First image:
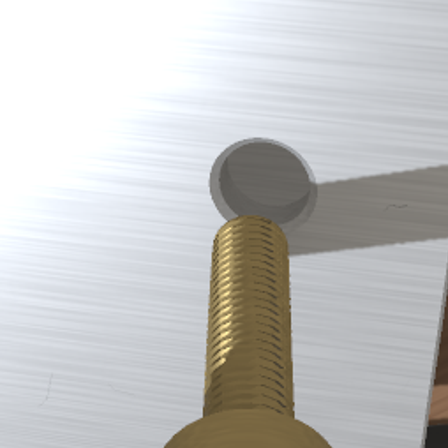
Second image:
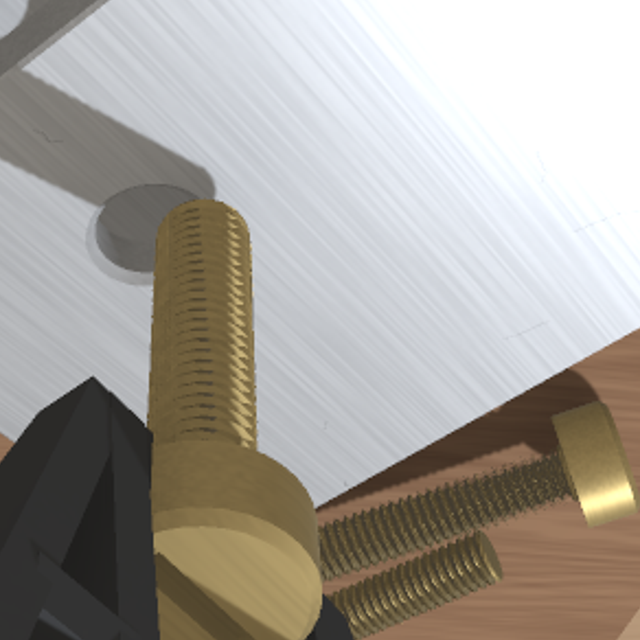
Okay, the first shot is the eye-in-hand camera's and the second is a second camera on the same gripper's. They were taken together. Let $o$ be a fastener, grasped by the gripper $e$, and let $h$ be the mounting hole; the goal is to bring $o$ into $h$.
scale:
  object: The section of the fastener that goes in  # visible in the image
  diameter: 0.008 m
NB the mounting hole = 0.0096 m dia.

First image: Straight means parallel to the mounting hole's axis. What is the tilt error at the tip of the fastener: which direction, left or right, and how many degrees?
Left, 10°
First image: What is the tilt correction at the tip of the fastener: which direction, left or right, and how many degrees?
Right, 10°
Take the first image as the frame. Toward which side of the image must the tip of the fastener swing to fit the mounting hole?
Right
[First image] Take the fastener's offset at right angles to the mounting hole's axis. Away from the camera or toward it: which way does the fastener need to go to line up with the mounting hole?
toward
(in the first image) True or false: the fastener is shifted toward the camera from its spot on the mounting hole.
False
